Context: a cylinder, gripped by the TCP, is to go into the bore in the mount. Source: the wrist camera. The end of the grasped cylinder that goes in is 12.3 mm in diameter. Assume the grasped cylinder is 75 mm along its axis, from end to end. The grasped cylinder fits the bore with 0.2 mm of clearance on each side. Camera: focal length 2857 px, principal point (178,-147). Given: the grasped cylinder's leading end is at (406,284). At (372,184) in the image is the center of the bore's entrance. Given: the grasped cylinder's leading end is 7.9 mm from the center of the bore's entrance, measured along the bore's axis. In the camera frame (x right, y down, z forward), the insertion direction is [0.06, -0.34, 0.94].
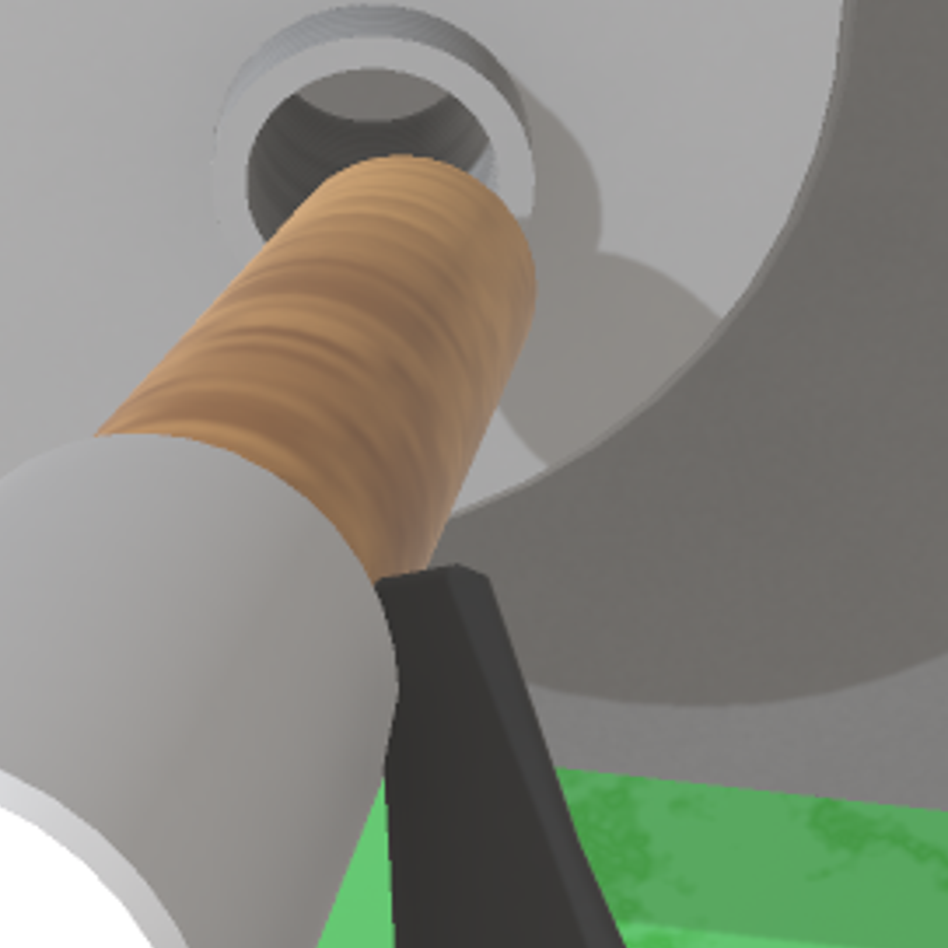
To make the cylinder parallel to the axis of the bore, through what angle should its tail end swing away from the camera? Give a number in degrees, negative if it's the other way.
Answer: 15
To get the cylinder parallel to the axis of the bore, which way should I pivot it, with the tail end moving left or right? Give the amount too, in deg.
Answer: 9° right
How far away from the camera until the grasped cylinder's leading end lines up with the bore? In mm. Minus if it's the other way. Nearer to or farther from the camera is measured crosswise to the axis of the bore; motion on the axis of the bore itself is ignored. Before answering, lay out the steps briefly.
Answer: Tip at (406,284), bore at (372,184)
Gap along the axis ≈ 7.9 mm
Pushed straight in, it lands at (404,207)
Its miss has a component of 23.4 px farther from the camera
Scale that way ≈ 18.16 px/mm
Offset = 23.4 / 18.16 = 1.3 mm
=> -1.3
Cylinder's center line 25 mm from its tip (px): (308,435)
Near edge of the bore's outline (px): (370,68)
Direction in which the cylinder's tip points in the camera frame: [0.23, -0.09, 0.97]
